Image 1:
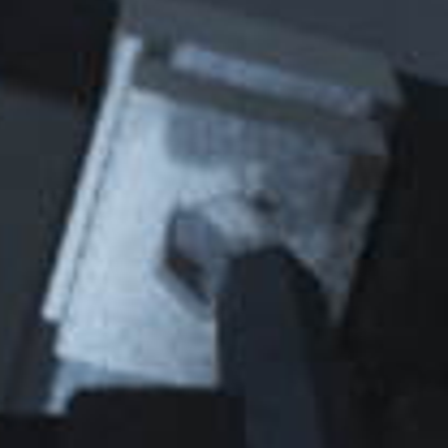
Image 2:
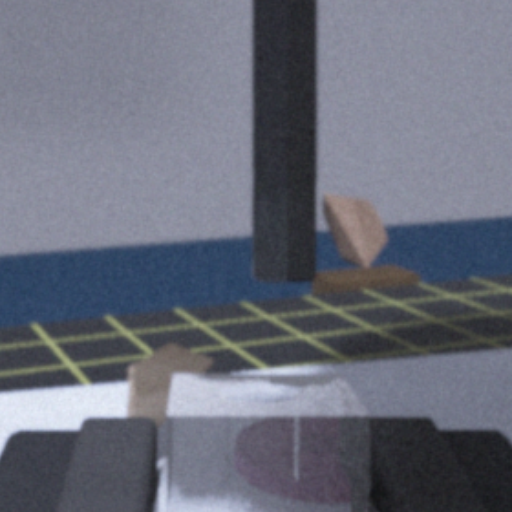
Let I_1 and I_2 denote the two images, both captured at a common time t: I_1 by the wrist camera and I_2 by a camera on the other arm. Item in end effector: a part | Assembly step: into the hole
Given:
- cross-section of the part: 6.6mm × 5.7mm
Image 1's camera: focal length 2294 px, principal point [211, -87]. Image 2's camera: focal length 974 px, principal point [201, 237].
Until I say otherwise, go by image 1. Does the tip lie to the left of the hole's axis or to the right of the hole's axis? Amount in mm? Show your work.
Tip at [267, 292], hole at [221, 256]
Gap along the axis ≈ 10.1 mm
Pushed straight in, it lands at [261, 238]
Its miss has a component of 41.7 px right
Scale that way ≈ 15.89 px/mm
Offset = 41.7 / 15.89 = 2.6 mm
Answer: right, 2.6 mm
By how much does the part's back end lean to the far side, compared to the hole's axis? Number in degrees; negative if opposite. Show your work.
Tip at [267, 292]
20 mm back along its center line: [286, 412]
If it were straight, that would be at [282, 425]
The difference has a component of 12.4 px to the near side
At about 18.97 px/mm, that's 12.4 / 18.97 = 0.7 mm
Its back end leans asin(0.7 / 20) = 2° that way, so its tip points to the far side
Answer: -2
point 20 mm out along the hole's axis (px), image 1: [227, 373]
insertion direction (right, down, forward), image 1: [-0.01, -0.17, 0.99]
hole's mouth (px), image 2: [261, 392]
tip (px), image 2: [283, 280]
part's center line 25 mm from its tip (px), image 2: [284, 10]
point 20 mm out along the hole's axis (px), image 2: [262, 173]
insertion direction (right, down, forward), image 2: [0.00, 1.00, 0.05]
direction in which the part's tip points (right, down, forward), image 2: [0.00, 1.00, 0.02]
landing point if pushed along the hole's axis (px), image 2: [283, 388]
